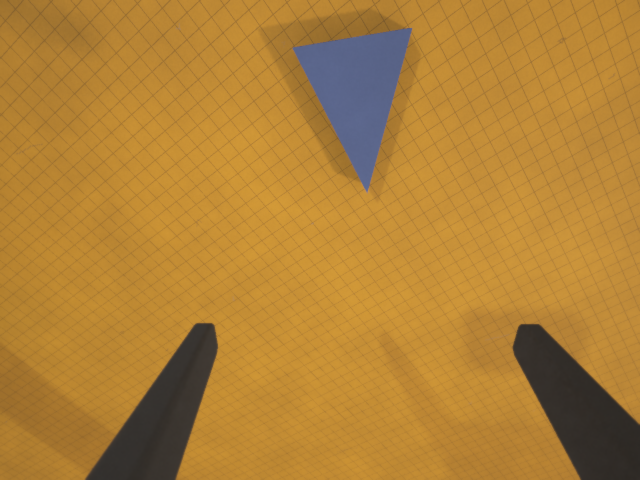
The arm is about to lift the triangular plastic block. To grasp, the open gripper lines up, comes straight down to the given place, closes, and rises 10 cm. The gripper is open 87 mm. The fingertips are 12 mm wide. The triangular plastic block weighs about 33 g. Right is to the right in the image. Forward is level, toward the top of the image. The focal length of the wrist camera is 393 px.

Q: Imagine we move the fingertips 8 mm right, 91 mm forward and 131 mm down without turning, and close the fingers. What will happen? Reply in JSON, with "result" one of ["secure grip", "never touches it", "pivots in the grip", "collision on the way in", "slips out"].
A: {"result": "never touches it"}

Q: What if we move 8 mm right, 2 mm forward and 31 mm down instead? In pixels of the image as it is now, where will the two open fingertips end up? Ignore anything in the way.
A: (258, 273) and (500, 273)

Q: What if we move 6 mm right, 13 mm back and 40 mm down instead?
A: (261, 292) and (481, 292)

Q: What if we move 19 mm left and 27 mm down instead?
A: (182, 283) and (427, 283)

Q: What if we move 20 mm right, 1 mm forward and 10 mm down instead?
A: (288, 312) and (569, 313)
